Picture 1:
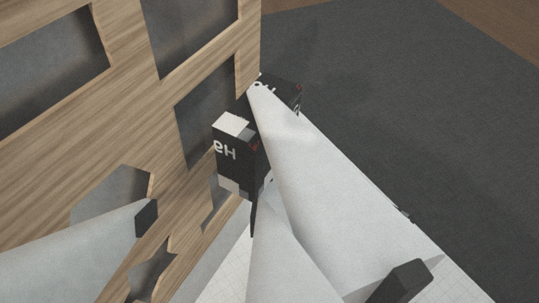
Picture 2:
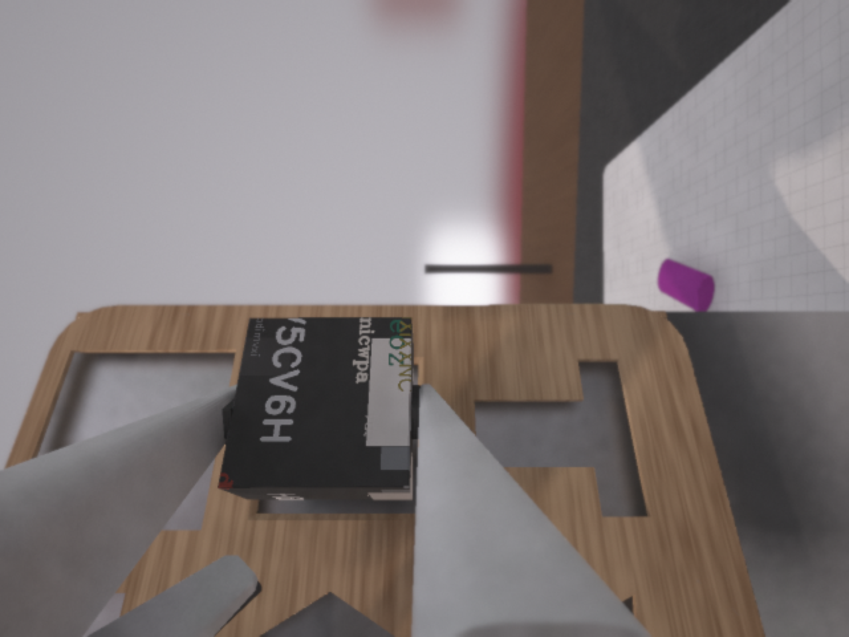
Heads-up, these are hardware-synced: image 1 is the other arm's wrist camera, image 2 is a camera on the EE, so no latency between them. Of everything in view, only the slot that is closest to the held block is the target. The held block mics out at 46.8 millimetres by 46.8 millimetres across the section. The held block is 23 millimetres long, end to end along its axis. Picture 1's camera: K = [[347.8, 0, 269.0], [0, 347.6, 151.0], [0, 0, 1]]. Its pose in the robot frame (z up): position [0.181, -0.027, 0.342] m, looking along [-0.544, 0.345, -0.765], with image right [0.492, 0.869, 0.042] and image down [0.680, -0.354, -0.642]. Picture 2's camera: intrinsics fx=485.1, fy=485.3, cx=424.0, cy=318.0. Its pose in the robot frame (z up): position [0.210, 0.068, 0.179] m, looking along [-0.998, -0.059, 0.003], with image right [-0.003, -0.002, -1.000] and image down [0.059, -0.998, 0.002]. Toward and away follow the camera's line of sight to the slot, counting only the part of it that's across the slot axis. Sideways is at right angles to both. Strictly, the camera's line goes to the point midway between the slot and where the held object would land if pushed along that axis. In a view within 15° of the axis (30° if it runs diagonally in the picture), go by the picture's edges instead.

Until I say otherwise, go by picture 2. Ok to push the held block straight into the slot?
Yes. It's lined up and straight, so guide it straight in.
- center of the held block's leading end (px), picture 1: x=240, y=129
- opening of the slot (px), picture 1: x=213, y=115
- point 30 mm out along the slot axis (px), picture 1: x=260, y=136
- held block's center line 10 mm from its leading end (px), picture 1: x=256, y=136
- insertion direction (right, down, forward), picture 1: [-0.87, -0.40, 0.29]
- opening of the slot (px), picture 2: x=342, y=432
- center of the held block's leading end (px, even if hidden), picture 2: x=336, y=418
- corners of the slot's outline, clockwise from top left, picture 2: x=277, y=362, x=418, y=362, x=417, y=513, x=254, y=513
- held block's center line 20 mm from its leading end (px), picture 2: x=324, y=398
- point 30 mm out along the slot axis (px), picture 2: x=326, y=406
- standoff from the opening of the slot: 18.1 mm
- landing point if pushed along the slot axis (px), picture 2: x=345, y=433
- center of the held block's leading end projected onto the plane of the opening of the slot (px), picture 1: x=213, y=116
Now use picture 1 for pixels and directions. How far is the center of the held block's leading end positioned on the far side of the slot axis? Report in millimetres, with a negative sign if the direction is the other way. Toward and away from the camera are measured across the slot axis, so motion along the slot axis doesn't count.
+0.6
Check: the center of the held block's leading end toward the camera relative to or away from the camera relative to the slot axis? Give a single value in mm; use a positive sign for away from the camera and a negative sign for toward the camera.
+0.6
